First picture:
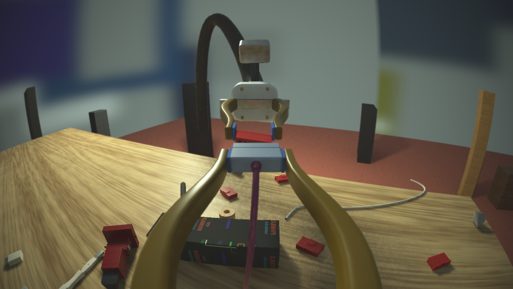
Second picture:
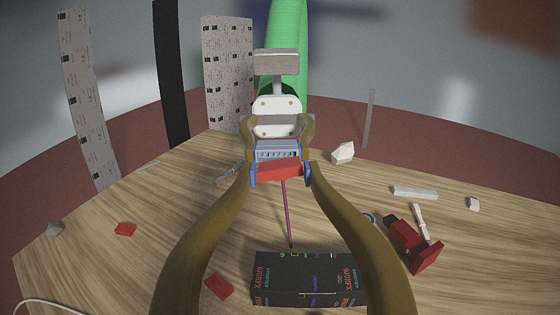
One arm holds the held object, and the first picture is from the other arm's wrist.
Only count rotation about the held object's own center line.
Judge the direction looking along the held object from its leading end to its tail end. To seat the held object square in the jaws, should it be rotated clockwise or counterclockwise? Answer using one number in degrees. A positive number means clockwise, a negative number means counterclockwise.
-9.1
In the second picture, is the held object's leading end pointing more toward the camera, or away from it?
away
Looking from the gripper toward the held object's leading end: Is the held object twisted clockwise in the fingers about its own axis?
no
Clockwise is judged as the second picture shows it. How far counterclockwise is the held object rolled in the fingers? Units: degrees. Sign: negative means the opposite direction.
9.1
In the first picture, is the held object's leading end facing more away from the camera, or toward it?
toward
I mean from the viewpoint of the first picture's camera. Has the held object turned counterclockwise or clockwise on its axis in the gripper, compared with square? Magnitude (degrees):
clockwise, 9.1 degrees
